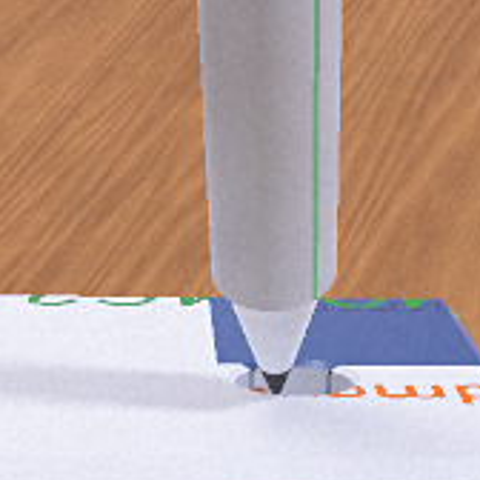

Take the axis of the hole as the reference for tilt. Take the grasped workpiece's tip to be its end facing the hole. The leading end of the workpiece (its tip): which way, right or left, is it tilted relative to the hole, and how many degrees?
Right, 3°
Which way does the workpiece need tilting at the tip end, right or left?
Left
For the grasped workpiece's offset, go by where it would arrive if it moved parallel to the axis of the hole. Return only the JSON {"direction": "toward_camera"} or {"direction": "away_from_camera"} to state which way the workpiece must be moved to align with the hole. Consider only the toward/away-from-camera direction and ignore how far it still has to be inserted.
{"direction": "away_from_camera"}
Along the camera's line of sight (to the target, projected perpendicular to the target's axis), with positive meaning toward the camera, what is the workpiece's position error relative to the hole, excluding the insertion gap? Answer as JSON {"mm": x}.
{"mm": 5.1}
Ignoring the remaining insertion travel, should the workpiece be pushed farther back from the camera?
Yes.
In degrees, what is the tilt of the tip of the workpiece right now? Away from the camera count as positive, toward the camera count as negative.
+26°
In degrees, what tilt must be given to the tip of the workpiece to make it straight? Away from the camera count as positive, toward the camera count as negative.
-26°
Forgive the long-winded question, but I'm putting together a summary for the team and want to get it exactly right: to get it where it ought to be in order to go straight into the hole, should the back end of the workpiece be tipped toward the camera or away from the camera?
Away
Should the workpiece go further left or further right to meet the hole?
right
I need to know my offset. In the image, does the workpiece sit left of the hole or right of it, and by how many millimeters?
Left of it, 1.2 mm
